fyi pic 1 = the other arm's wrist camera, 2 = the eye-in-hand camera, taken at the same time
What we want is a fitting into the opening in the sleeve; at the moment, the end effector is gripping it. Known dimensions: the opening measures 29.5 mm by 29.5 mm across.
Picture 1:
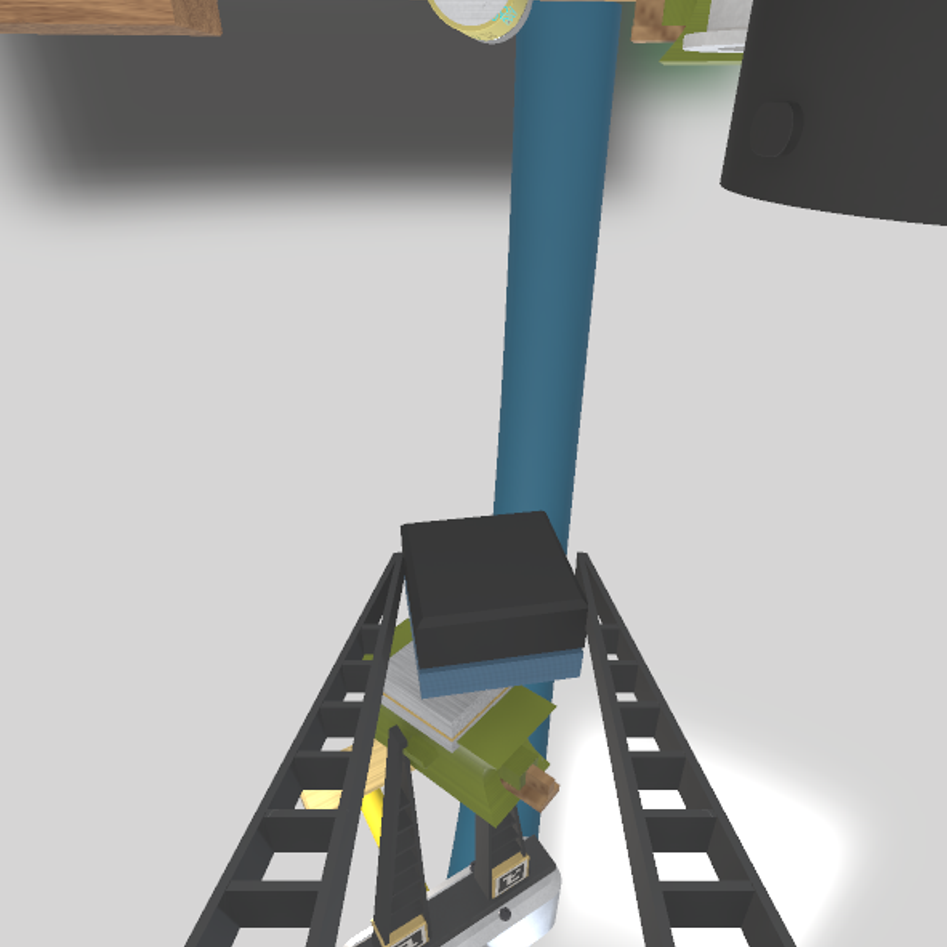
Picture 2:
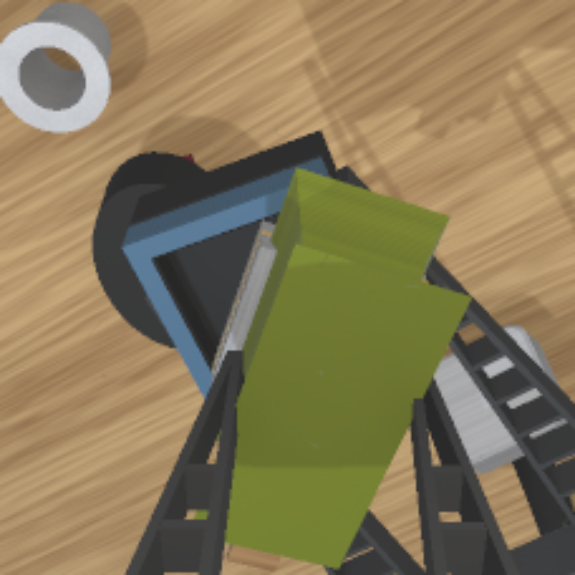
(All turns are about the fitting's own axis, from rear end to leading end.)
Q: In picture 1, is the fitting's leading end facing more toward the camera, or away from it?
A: toward
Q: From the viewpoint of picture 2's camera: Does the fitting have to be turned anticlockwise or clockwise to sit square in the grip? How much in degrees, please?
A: anticlockwise, 19°
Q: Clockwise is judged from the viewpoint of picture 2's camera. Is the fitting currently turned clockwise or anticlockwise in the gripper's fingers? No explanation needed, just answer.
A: clockwise
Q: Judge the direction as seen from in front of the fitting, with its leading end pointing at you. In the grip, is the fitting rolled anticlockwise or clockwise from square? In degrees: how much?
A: anticlockwise, 19°
